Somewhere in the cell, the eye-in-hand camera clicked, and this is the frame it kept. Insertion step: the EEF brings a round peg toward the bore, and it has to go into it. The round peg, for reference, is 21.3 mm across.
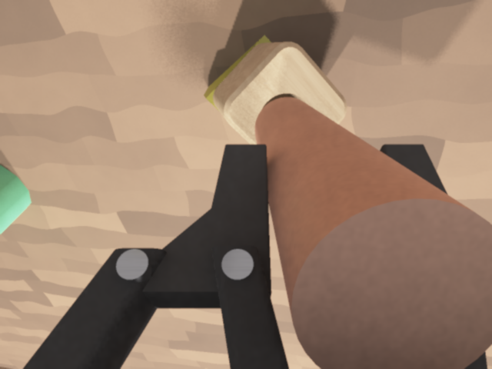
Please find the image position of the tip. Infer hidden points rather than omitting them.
(286, 129)
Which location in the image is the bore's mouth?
(285, 121)
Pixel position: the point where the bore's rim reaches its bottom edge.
(284, 147)
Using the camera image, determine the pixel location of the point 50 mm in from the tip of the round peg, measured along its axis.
(313, 169)
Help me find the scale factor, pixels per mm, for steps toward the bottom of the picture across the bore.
2.4
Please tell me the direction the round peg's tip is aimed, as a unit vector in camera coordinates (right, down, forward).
[-0.01, -0.31, 0.95]
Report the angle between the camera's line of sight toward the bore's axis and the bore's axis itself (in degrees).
20 degrees
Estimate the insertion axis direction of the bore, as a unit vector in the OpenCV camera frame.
[-0.19, -0.34, 0.92]
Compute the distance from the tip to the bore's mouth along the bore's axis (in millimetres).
28 mm
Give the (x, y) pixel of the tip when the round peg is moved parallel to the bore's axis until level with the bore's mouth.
(266, 115)
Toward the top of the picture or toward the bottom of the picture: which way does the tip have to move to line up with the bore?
down
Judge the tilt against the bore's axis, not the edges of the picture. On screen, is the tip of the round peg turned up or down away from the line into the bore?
down
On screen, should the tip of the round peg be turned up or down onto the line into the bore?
up
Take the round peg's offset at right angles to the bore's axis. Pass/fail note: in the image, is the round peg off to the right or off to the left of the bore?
Off to the left
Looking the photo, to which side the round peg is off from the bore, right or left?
Left
